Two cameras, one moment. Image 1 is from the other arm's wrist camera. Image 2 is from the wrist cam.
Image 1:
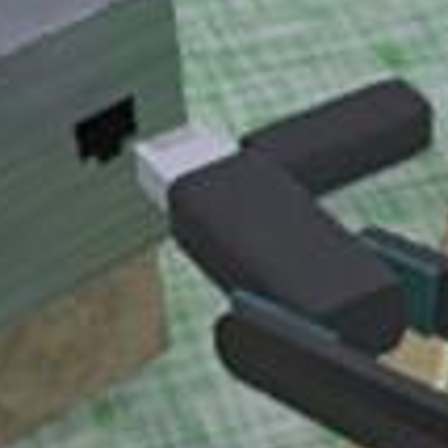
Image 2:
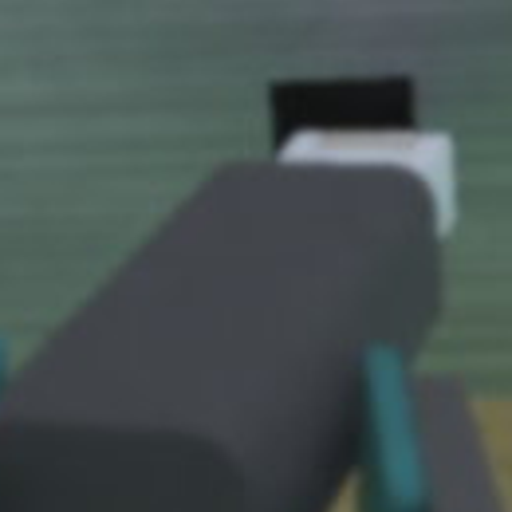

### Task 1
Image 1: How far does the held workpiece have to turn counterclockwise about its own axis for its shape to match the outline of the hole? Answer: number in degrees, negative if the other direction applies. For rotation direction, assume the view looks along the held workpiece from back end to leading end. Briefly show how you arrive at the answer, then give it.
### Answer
Across its leading end, its midline runs from (136, 165) to (200, 139)
Matched to the hole, that would run from (136, 164) to (200, 139)
So it's rolled about 0°
=> 0

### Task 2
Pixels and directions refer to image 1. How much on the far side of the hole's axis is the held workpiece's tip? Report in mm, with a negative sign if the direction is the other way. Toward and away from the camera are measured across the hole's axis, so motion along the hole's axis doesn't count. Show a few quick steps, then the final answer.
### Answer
Image 1: leading end at (168, 152), hole at (106, 128)
Image 2: leading end at (377, 174), hole at (342, 118)
Let g be the gap along the axis, d the offset away from image 1's camera, and s the offset downward in image 1
s ≈ -1.9 mm
In image 1 it looks 10.0 mm out along the axis: 0.69 g + 0.72 d = 10.0
In image 2 it looks 3.7 mm across the axis (right is positive): 0.88 d - 0.48 s = 3.7
Solving: g = 11.2 mm, d = 3.2 mm
=> +3.2

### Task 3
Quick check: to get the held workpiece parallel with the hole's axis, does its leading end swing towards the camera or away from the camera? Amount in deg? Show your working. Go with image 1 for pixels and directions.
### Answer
Leading end at (168, 152)
50 mm back along its center line: (339, 313)
If it were straight, that would be at (390, 288)
The difference has a component of 26.2 px towards the camera
At about 4.24 px/mm, that's 26.2 / 4.24 = 6.2 mm
Its back end leans asin(6.2 / 50) = 7° that way, so its leading end points away from the camera
=> towards, 7°

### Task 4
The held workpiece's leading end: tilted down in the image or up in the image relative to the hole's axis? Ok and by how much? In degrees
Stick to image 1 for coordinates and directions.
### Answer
up, 7°

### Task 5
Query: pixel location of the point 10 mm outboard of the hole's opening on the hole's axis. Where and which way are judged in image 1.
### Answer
(145, 153)

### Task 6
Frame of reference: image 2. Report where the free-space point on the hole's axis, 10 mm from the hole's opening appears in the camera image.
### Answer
(331, 158)

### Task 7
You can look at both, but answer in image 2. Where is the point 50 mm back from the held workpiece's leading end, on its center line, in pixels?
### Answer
(145, 483)

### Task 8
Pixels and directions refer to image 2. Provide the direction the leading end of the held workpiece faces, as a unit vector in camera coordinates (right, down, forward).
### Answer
[0.29, -0.30, 0.91]

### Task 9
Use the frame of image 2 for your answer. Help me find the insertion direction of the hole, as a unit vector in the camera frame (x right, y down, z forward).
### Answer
[0.12, -0.30, 0.95]

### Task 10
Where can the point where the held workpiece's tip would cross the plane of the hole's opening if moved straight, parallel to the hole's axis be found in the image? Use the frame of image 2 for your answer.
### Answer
(387, 129)

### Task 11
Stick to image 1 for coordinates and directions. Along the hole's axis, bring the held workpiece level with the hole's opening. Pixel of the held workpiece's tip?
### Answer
(125, 125)

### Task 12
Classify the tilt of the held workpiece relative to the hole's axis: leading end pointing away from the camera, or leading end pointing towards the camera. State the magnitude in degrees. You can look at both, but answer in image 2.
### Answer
towards, 3°

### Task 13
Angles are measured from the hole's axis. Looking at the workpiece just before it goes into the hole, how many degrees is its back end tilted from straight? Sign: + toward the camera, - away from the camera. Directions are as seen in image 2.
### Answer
-3°
